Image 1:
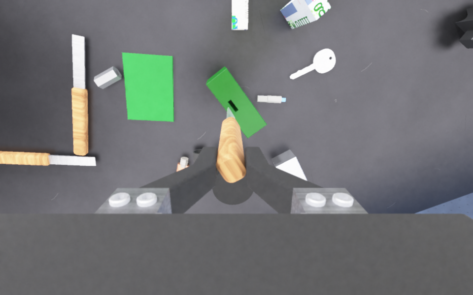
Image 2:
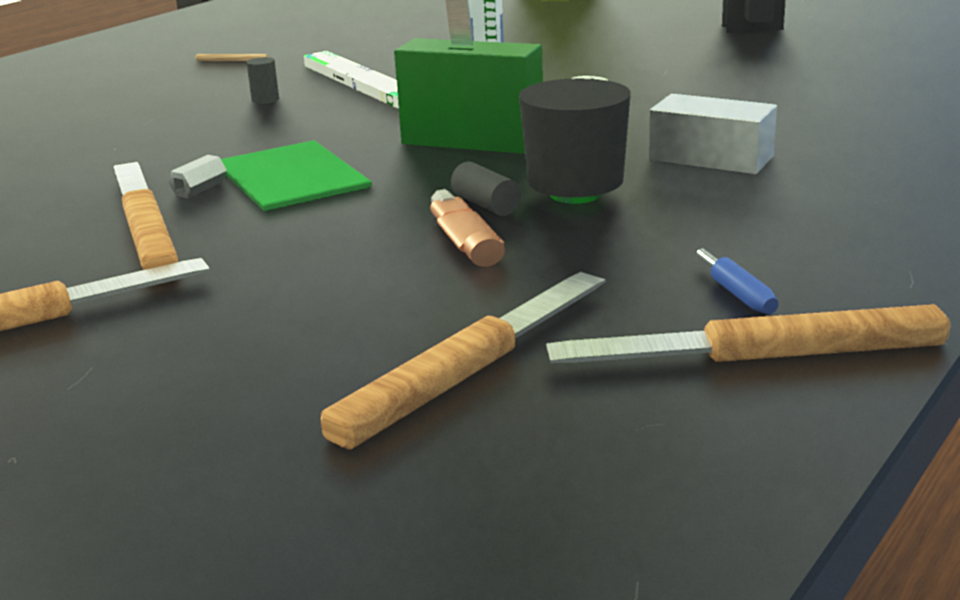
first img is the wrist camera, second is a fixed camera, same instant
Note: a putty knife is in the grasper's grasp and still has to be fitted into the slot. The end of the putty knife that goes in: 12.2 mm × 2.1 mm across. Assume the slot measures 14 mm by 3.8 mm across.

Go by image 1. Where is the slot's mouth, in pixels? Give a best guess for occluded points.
[233, 106]
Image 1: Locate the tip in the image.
[231, 112]
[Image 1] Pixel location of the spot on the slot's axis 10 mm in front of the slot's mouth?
[233, 108]
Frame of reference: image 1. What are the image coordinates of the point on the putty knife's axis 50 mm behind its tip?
[231, 123]
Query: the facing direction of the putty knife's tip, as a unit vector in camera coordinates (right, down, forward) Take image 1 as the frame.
[0.00, -0.34, 0.94]
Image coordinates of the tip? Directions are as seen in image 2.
[462, 45]
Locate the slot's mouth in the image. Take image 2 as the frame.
[460, 48]
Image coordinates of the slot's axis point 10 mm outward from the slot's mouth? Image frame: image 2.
[459, 29]
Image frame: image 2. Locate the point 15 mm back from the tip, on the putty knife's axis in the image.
[458, 16]
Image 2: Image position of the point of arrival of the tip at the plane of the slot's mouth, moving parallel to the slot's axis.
[462, 51]
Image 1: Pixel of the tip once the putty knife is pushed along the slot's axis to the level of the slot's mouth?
[231, 111]
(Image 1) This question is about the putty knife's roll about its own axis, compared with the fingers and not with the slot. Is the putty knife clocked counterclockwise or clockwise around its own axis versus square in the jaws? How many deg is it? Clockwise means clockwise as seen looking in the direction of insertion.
counterclockwise, 31°
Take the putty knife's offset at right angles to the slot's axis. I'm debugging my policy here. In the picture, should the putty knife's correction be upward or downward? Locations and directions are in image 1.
Upward
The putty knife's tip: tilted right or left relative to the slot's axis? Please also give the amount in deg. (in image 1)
right, 4°
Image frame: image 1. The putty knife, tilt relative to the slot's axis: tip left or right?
right
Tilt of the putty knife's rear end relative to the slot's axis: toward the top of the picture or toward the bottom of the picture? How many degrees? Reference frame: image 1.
up, 1°
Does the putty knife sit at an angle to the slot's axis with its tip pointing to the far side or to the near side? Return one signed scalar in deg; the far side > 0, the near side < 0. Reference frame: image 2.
+1
